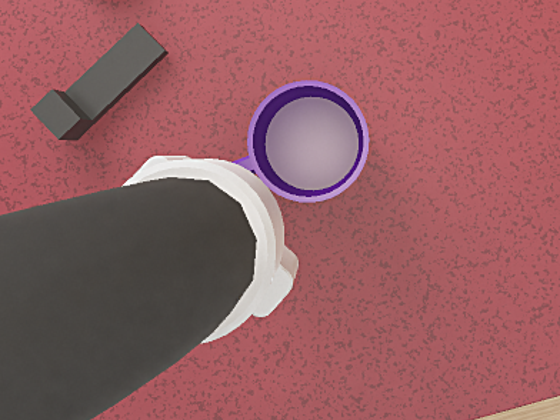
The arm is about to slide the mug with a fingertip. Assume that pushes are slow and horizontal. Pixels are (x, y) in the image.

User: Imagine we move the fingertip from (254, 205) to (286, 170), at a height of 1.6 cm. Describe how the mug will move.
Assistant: It slides along with almost no turn.
